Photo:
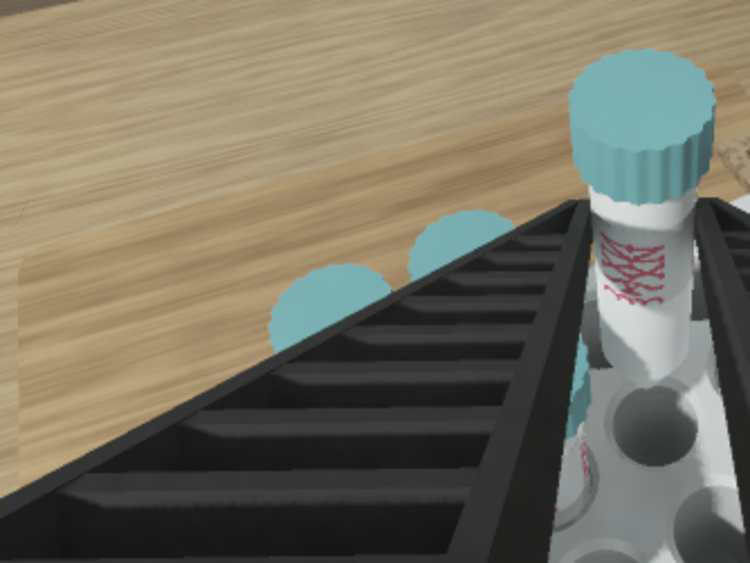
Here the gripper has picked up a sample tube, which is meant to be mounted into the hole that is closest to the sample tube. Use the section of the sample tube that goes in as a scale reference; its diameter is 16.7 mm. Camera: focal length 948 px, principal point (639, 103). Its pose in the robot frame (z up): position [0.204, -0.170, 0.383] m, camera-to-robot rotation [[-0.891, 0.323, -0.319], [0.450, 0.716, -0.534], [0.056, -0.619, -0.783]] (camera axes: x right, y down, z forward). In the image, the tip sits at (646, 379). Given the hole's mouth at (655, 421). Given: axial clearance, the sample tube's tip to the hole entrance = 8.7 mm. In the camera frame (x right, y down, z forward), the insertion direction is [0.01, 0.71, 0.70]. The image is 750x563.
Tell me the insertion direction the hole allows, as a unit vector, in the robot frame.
[-0.01, 0.14, -0.99]

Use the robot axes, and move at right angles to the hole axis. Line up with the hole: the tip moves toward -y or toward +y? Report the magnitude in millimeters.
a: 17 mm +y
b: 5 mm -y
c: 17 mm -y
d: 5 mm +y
d

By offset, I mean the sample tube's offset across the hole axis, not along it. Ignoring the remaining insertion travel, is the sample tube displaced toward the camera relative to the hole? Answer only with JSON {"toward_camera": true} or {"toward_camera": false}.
{"toward_camera": false}

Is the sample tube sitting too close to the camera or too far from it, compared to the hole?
Too far

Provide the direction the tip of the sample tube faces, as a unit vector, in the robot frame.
[-0.01, 0.14, -0.99]
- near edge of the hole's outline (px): (655, 463)
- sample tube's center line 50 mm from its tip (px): (643, 224)
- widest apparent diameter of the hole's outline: 87 px
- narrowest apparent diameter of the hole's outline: 81 px
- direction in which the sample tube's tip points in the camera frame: [0.01, 0.71, 0.70]
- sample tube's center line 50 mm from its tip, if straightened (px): (643, 224)
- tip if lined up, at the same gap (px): (655, 400)
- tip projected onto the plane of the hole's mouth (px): (646, 400)
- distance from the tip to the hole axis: 5 mm
